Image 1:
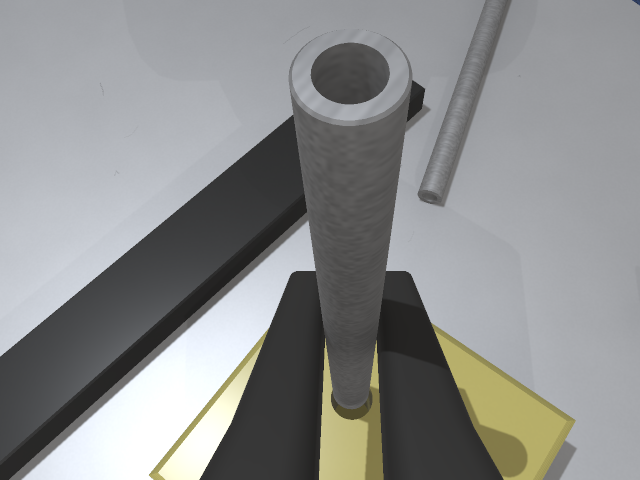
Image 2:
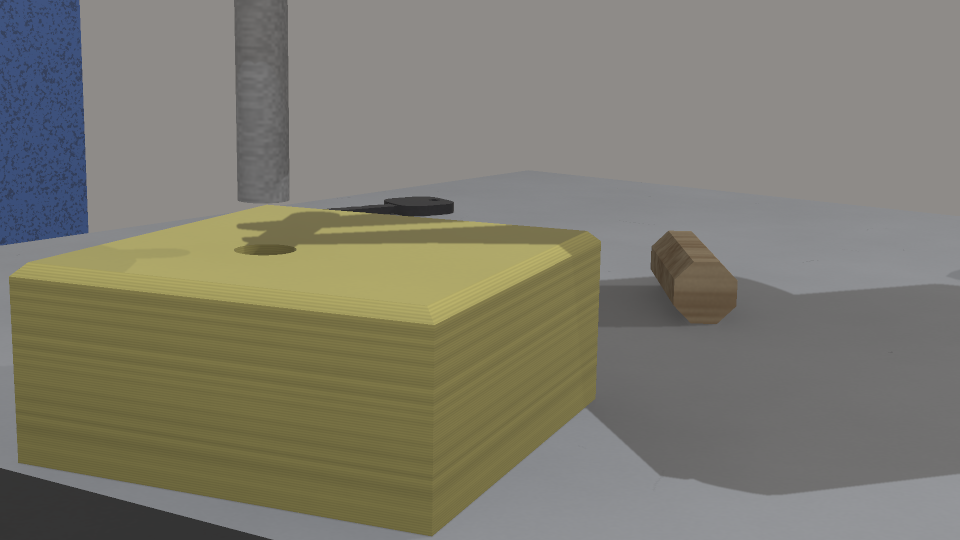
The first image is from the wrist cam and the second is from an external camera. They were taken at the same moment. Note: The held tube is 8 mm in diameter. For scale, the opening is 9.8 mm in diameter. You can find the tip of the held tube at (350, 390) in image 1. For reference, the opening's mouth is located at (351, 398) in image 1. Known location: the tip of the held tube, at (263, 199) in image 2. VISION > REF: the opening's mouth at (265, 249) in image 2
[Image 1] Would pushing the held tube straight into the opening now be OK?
Yes. It's lined up and straight, so push it straight in.
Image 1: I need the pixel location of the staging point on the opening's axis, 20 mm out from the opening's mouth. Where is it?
(351, 379)
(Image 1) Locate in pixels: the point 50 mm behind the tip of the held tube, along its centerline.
(350, 322)
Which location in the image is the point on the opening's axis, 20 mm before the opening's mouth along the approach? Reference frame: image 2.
(263, 122)
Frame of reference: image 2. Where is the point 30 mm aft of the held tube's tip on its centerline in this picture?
(261, 3)
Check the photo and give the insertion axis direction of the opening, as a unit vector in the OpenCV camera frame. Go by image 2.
[-0.02, 0.98, 0.19]
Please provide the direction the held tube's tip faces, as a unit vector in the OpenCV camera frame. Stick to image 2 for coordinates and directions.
[-0.02, 0.98, 0.19]
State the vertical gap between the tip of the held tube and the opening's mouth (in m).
0.0079 m
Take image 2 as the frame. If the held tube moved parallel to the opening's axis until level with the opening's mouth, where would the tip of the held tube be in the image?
(264, 249)
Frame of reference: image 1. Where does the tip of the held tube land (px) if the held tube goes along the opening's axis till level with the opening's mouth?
(350, 397)
